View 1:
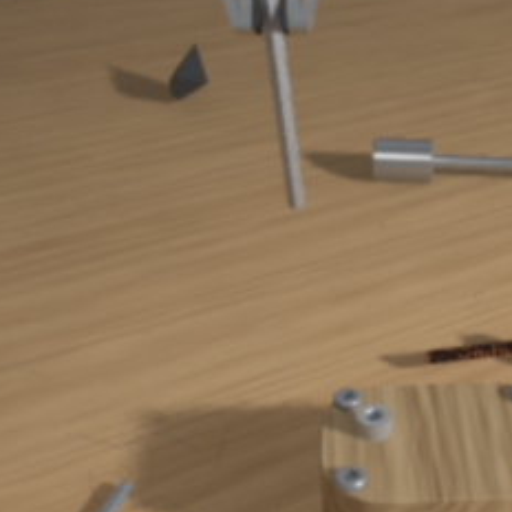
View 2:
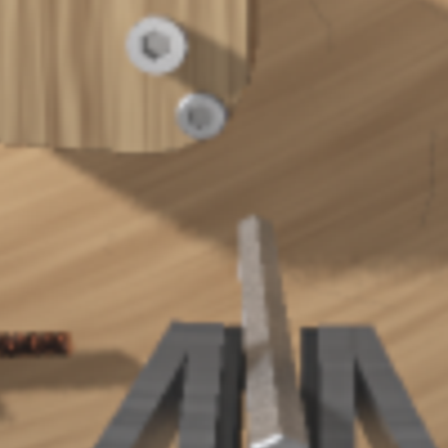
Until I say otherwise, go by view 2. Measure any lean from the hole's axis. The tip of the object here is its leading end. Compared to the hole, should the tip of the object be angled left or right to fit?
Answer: Right.

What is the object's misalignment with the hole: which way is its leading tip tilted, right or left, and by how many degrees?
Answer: Left, 4 degrees

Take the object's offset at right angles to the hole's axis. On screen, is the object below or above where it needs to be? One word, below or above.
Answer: below

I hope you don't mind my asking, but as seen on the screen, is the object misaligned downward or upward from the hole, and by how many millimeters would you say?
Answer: Downward, 11.0 mm

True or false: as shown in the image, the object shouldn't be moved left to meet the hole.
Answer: False

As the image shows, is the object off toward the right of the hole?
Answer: Yes

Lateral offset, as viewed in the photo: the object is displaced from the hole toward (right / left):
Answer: Right
